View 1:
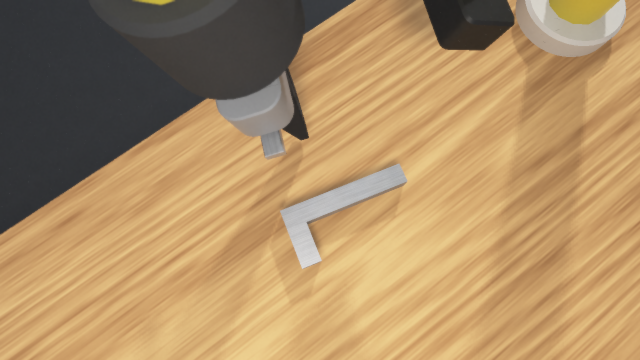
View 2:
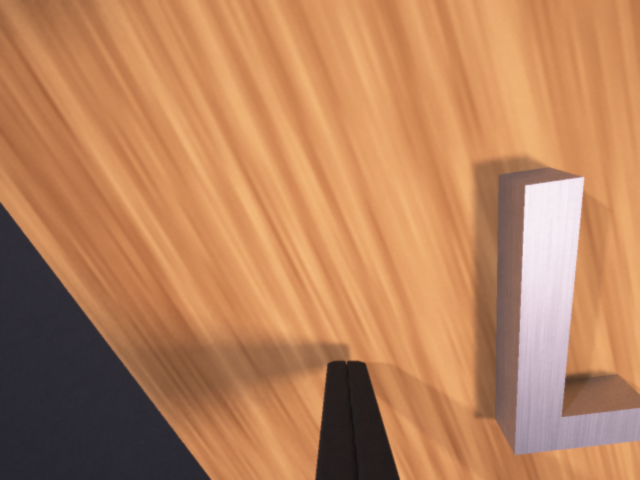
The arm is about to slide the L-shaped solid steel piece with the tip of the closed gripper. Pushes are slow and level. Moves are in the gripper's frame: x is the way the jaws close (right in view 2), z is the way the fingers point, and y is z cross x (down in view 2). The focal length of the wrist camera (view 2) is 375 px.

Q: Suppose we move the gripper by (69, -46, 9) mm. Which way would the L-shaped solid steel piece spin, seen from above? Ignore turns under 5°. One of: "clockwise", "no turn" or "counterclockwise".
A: clockwise

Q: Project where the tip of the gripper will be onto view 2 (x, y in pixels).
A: (562, 246)

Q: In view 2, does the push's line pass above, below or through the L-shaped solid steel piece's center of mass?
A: Above it
